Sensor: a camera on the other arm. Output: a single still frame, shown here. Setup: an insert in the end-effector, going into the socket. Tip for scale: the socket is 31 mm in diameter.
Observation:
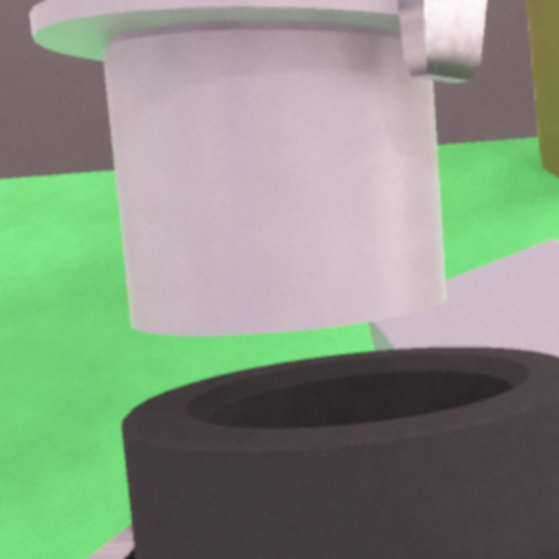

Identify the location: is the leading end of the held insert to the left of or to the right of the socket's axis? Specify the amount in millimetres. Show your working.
Leading end at [296, 308], socket at [365, 384]
Gap along the axis ≈ 8.8 mm
Pushed straight in, it lands at [304, 393]
Its miss has a component of 61.6 px to the left
Scale that way ≈ 10.07 px/mm
Offset = 61.6 / 10.07 = 6.1 mm
So: 6.1 mm left

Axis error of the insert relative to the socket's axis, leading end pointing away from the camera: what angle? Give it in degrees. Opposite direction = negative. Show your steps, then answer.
Leading end at [296, 308]
20 mm back along its center line: [280, 108]
If it were straight, that would be at [279, 108]
The difference has a component of 0.5 px nearer to the camera
At about 1.14 px/mm, that's 0.5 / 1.14 = 0.4 mm
Its back end leans asin(0.4 / 20) = 1° that way, so its leading end points further from the camera
So: 1
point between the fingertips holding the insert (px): [285, 103]
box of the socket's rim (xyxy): [205, 356, 512, 423]
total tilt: 1 degree
